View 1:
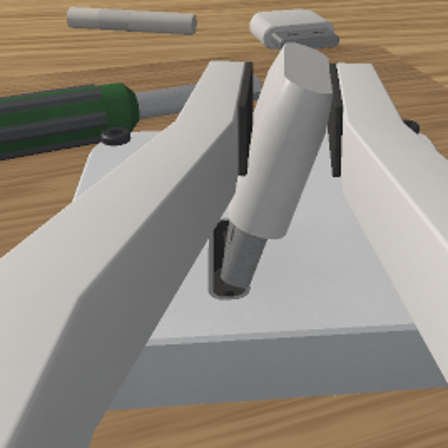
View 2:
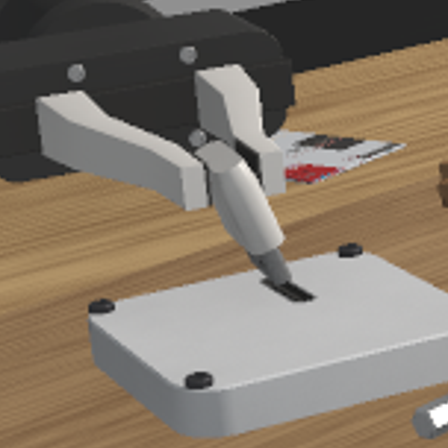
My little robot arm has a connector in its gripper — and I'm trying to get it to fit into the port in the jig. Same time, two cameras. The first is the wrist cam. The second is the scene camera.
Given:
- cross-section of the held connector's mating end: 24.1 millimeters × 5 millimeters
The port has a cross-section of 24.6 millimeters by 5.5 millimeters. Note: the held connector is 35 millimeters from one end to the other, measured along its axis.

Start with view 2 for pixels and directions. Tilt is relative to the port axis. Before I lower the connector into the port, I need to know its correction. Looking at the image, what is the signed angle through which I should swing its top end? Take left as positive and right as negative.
-17°

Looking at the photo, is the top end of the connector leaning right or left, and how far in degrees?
Left, 17°

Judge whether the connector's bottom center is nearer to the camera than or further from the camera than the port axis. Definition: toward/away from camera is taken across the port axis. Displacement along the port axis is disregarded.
further

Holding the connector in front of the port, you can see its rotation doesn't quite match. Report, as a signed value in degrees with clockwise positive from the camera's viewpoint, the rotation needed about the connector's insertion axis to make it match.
-6 degrees

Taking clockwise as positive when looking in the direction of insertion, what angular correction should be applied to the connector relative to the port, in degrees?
-6°

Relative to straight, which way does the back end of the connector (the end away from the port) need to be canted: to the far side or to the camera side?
Far side

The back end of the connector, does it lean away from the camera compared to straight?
No

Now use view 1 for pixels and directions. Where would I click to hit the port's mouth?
[228, 255]

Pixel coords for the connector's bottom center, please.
[239, 247]

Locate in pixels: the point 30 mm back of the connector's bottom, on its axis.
[297, 93]

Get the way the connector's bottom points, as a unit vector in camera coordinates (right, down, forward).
[-0.34, 0.91, 0.25]

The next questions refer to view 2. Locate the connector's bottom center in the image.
[271, 269]

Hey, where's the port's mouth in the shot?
[287, 289]

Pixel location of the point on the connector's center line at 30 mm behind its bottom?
[225, 173]

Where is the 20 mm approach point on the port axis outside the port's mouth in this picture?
[279, 216]

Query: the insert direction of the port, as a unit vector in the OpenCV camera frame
[0.10, 0.94, 0.31]

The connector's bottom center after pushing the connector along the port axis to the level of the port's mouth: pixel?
[273, 286]

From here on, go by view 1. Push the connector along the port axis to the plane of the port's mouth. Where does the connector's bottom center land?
[239, 270]
